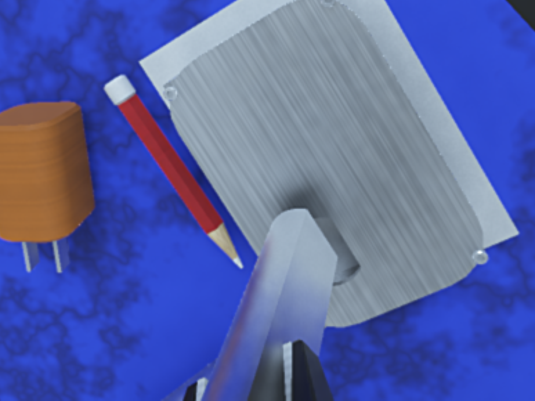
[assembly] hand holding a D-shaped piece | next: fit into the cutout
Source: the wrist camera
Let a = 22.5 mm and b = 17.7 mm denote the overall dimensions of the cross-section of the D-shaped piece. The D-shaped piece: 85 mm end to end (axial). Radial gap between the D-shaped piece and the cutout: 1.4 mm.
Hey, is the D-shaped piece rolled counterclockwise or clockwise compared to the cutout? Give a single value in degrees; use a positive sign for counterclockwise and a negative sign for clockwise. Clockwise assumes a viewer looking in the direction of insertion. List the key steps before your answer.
Across its tip, its midline runs from (285, 244) to (326, 229)
Matched to the cutout, that would run from (285, 244) to (326, 229)
So it's rolled about 0°
=> 0

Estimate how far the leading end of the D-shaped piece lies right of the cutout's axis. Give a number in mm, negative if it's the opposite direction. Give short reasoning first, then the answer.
Tip at (305, 237), cutout at (325, 252)
Gap along the axis ≈ 7.9 mm
Pushed straight in, it lands at (306, 224)
Its miss has a component of 20.4 px left
Scale that way ≈ 3.07 px/mm
Offset = 20.4 / 3.07 = 6.6 mm
=> -6.6

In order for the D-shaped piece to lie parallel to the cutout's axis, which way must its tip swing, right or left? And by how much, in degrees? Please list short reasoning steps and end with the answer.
Tip at (305, 237)
50 mm back along its center line: (264, 376)
If it were straight, that would be at (293, 359)
The difference has a component of 27.9 px left
At about 4.53 px/mm, that's 27.9 / 4.53 = 6.2 mm
Its rear end leans asin(6.2 / 50) = 7° that way, so its tip points right
=> Left, 7°

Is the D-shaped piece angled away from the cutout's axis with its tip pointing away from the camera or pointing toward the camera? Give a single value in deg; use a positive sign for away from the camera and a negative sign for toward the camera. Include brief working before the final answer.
Tip at (305, 237)
50 mm back along its center line: (264, 376)
If it were straight, that would be at (293, 359)
The difference has a component of 23.5 px away from the camera
At about 3.8 px/mm, that's 23.5 / 3.8 = 6.2 mm
Its rear end leans asin(6.2 / 50) = 7° that way, so its tip points toward the camera
=> -7

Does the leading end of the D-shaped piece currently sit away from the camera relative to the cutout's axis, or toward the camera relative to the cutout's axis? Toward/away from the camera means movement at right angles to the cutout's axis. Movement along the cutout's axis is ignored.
Toward

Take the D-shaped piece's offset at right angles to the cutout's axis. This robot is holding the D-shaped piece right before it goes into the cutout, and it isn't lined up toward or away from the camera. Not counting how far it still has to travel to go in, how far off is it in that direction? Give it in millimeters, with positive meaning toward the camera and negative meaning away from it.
+9.4 mm
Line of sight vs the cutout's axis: 32°
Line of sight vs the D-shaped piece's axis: 39°
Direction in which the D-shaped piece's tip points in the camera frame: [0.28, -0.33, 0.90]
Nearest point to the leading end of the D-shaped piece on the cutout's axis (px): (325, 266)
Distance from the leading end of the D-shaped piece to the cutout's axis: 11.5 mm
